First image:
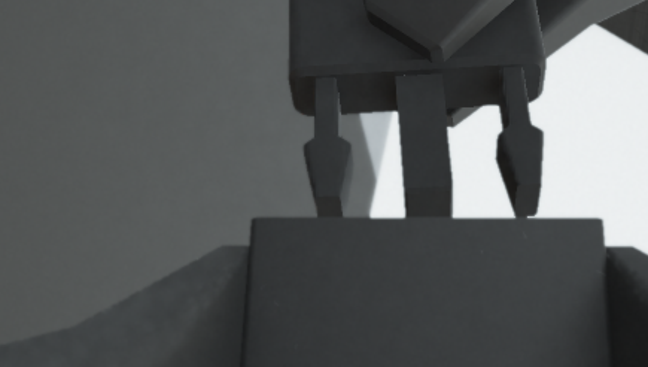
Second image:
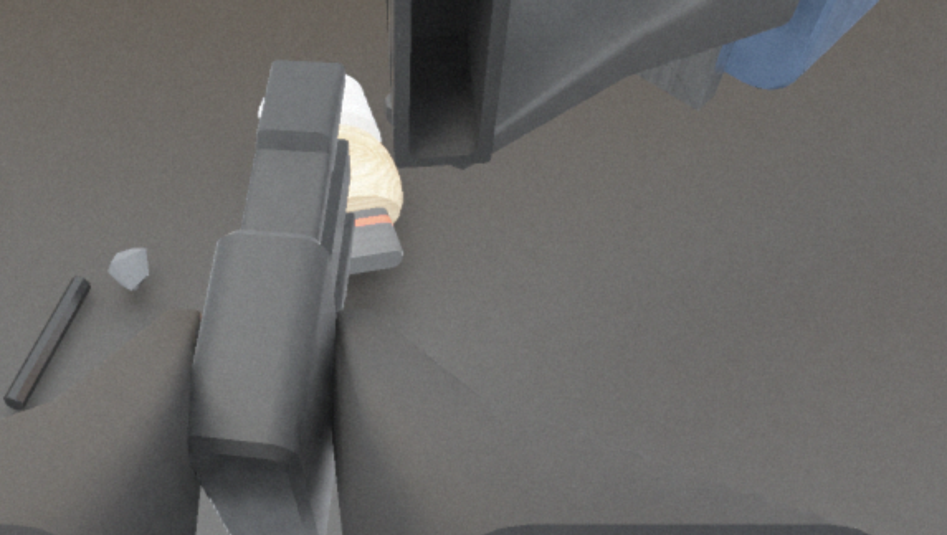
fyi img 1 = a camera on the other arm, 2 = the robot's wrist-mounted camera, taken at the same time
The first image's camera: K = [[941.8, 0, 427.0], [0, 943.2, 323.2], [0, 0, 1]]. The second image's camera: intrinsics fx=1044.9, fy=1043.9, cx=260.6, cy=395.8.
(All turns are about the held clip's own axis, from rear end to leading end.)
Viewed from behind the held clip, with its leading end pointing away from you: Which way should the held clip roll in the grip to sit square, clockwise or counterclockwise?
Clockwise
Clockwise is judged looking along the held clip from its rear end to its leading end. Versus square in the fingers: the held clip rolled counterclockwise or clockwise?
Counterclockwise
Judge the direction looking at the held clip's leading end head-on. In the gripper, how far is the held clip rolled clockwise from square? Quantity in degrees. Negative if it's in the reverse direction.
6
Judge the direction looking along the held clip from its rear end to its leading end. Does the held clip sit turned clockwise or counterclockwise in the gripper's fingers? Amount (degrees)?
Counterclockwise, 6°
